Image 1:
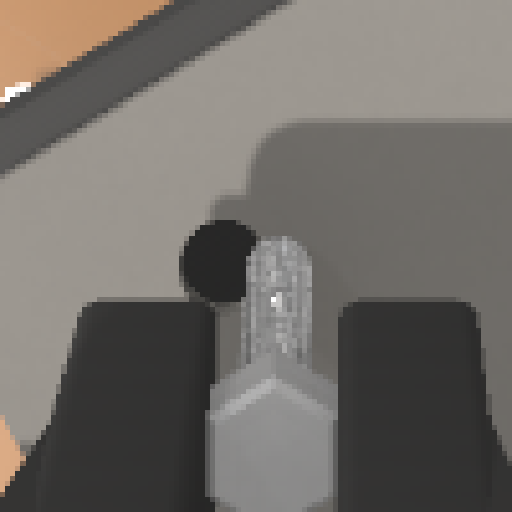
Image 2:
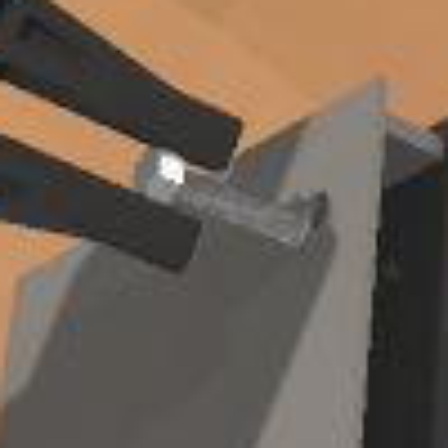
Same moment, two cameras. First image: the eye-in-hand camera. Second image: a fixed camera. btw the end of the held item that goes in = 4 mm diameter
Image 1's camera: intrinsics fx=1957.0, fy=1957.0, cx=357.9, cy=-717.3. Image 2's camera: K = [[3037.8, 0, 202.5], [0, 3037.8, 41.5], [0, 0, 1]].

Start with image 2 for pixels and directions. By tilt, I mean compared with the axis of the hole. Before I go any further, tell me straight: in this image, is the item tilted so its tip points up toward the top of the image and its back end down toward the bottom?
Yes

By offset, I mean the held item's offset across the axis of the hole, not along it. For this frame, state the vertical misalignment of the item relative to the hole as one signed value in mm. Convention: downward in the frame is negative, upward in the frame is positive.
-3.4 mm

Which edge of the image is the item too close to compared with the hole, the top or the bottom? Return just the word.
bottom
